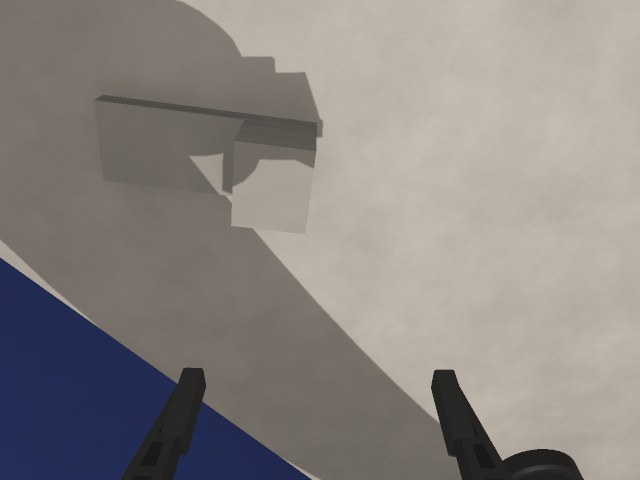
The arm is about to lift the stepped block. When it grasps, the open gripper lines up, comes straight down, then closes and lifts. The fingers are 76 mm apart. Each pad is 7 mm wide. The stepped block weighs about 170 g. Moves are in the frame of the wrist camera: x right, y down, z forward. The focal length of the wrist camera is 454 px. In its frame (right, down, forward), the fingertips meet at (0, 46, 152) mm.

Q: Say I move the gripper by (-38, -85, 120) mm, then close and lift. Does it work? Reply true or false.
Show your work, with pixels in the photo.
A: Open fingertips: (193, 175) and (319, 176)
Their height above the table: 34 mm
Way in: clear.
The fingers overlap it by 18 mm from their tips.
Width at the pads: 45 mm
Once gripped, the pads press on it about 5° from head-on.
Weight: about 170 g
Center of mass: (240, 163), 22 mm horizontally from the middle of where it's gripped
The pads can hold that.
Answer: true
